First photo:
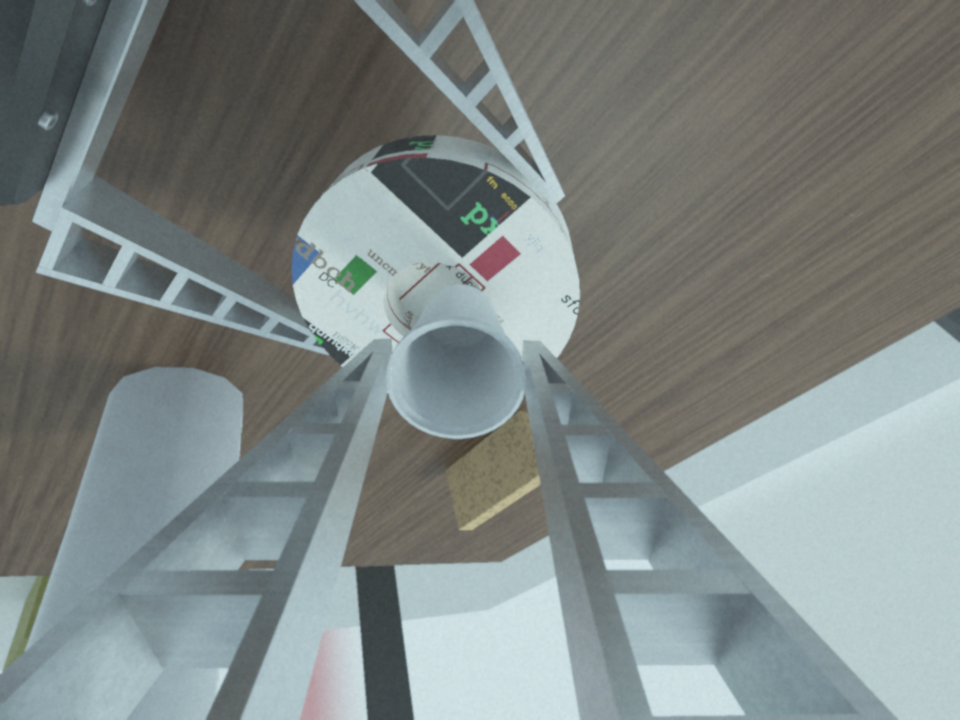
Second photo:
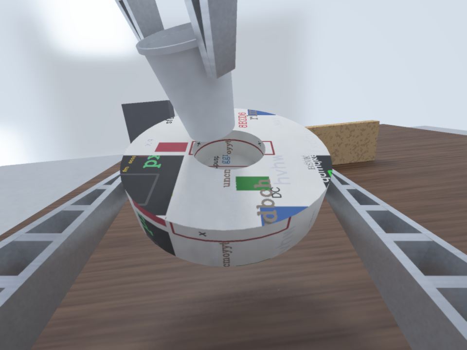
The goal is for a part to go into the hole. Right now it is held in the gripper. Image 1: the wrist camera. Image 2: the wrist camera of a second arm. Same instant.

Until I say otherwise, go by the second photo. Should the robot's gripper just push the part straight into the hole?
No. Tilt the part's back end 11 degrees to the right and 4 degrees further from the camera, pivoting on its tip. Move the part 8.3 mm to the right and 5.9 mm nearer to the camera. Then push it straight in.

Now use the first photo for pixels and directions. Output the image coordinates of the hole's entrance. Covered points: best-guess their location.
x=434, y=308

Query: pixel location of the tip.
x=460, y=317

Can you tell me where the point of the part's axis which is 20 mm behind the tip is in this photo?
x=458, y=344

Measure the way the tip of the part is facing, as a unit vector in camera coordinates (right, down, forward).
[-0.02, -0.49, 0.87]

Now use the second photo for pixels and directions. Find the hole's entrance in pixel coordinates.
x=228, y=147

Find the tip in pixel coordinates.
x=211, y=127

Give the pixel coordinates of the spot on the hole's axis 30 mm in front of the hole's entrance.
x=227, y=87

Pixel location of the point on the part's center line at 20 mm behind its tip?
x=200, y=89

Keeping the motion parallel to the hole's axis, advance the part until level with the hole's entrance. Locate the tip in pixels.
x=212, y=141

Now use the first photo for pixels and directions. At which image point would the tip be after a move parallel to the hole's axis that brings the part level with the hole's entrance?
x=462, y=304

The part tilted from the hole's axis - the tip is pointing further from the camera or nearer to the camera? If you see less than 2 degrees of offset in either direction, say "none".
further
